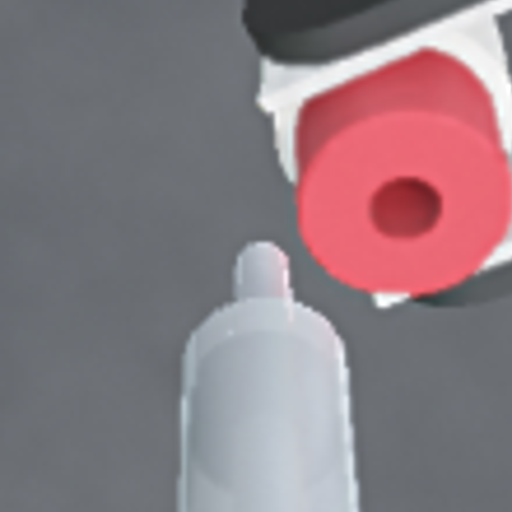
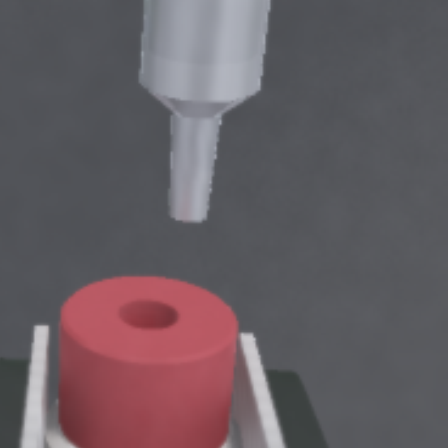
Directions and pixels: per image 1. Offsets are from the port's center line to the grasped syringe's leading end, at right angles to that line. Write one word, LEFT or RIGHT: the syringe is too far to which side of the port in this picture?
LEFT
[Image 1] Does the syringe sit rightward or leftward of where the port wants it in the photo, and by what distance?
Leftward, 12 mm
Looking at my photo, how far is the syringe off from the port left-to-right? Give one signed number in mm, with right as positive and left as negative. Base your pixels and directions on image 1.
-12 mm
